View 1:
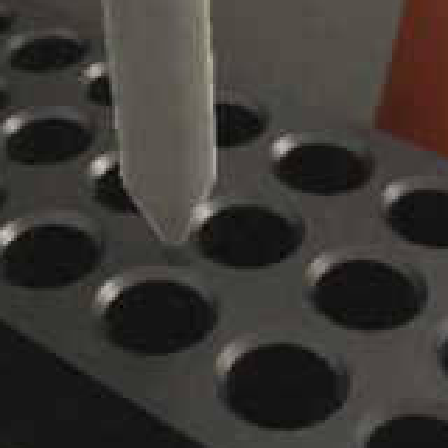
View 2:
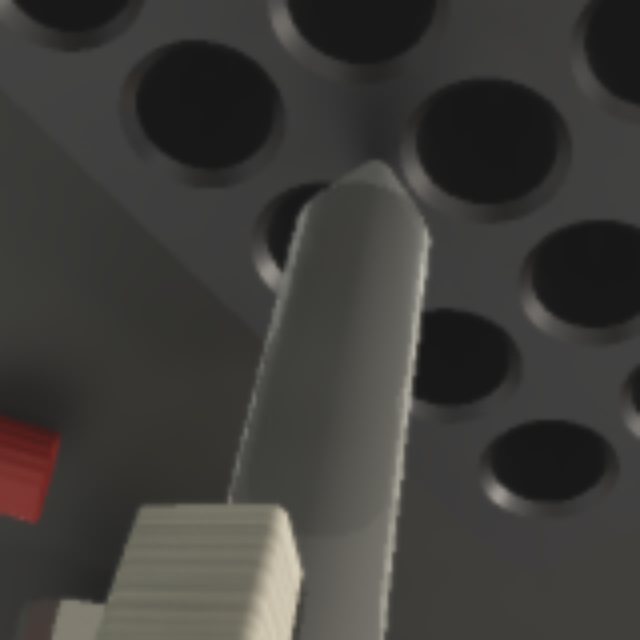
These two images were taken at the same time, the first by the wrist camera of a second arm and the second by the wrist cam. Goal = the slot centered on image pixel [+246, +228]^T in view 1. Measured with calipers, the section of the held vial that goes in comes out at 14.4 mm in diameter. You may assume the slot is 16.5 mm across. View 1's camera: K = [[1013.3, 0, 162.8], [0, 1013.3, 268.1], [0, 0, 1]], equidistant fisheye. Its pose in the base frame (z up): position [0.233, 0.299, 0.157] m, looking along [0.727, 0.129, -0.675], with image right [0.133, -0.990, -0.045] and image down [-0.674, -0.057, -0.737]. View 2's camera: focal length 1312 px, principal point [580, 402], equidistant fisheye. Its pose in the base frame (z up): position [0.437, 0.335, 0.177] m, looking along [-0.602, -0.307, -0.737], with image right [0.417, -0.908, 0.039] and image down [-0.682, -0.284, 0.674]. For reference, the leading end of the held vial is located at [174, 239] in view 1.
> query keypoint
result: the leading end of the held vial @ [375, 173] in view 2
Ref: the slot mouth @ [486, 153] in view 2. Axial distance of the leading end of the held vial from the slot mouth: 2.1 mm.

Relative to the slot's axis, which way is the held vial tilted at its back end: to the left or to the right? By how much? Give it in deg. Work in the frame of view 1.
1.2 degrees left

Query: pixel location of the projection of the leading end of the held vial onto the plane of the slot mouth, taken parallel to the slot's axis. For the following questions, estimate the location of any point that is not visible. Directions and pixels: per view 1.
[174, 249]

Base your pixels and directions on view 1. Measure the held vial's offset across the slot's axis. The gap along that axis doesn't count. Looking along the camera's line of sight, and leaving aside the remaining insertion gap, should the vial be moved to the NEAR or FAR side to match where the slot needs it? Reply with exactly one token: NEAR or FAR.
FAR

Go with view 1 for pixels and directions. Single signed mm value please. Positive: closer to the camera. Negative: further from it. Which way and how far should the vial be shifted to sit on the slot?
-4.9

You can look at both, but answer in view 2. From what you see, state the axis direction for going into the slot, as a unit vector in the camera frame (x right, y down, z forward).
[-0.04, -0.67, 0.74]

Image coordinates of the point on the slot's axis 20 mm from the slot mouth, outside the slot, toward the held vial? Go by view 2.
[482, 254]

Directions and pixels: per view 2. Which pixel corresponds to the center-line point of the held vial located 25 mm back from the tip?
[348, 308]

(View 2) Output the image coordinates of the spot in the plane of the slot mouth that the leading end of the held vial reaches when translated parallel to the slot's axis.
[377, 163]

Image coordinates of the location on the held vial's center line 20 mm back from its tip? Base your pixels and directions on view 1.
[166, 139]

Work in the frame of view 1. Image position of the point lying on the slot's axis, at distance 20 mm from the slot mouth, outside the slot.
[246, 130]

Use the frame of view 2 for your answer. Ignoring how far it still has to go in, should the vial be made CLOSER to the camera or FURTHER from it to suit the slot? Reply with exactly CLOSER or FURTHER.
CLOSER
